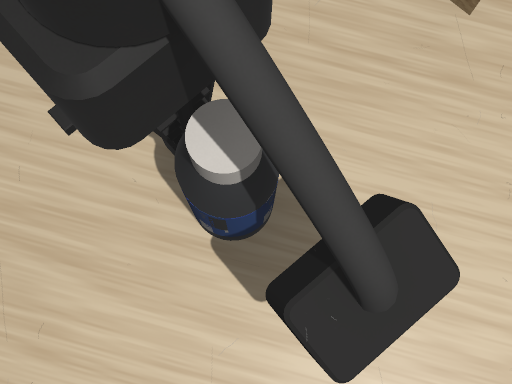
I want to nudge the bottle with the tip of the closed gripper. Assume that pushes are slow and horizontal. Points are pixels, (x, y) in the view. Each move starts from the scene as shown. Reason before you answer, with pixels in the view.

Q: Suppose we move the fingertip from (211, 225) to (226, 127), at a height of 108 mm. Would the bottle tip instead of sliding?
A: Center of mass: (229, 178)
The push is 108 mm up, and the edge of the base is 22 mm past the center of mass.
Tipping takes table friction over about 0.2, and most tables have more.
Answer: Yes

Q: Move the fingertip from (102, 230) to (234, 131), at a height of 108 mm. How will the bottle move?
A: Center of mass: (229, 178)
The push is 108 mm up, and the edge of the base is 22 mm past the center of mass.
Tipping takes table friction over about 0.2, and most tables have more.
Answer: It starts to tip over.
